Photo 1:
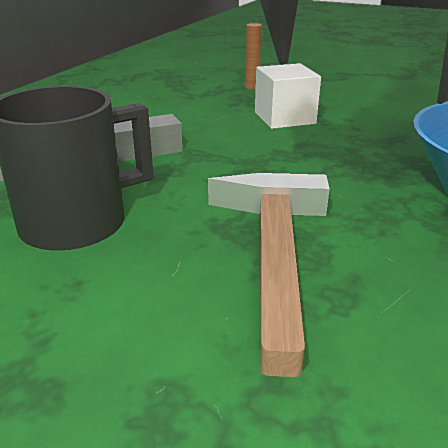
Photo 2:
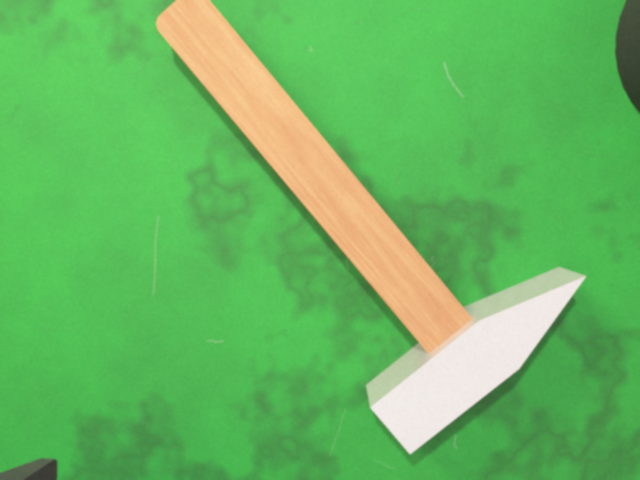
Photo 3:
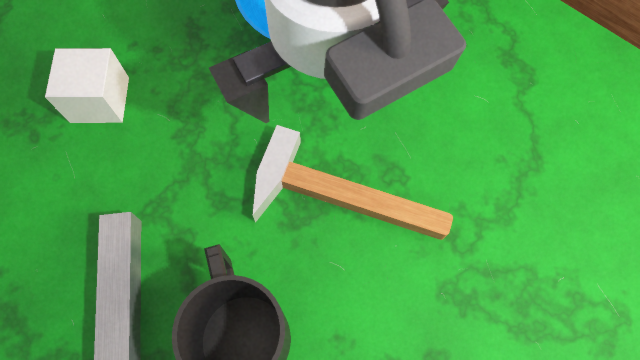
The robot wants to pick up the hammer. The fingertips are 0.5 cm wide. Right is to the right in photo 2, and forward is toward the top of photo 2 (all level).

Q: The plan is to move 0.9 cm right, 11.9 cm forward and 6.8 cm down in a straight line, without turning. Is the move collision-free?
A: Yes.
